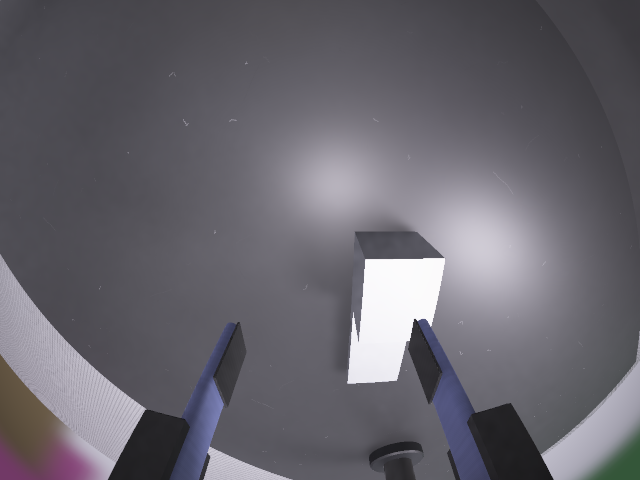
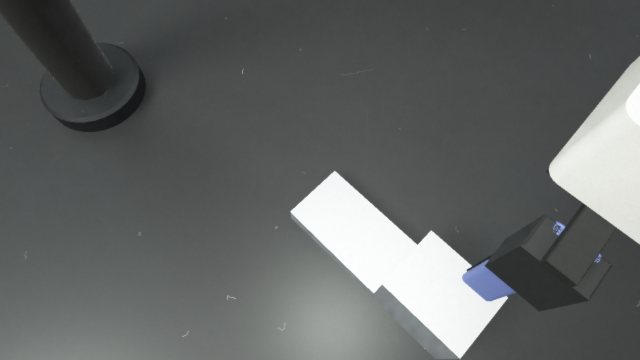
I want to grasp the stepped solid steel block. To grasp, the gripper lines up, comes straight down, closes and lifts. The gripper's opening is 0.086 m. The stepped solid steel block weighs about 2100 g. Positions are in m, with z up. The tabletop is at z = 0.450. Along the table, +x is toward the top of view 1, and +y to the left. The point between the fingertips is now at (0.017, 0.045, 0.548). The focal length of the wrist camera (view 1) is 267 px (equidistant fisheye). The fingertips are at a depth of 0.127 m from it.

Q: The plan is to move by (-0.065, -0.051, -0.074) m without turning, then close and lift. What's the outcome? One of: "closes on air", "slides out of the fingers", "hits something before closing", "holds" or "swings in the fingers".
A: closes on air

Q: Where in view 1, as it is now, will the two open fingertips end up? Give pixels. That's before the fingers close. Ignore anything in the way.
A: (334, 343) and (429, 336)

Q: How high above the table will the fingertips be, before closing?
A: 0.024 m

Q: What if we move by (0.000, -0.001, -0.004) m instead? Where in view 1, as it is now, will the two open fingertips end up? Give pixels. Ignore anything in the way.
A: (246, 333) and (410, 329)

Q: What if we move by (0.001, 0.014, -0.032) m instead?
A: (234, 302) and (374, 301)

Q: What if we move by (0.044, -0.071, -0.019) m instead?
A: (383, 245) and (517, 241)

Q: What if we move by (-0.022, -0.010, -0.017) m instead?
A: (271, 348) and (412, 344)
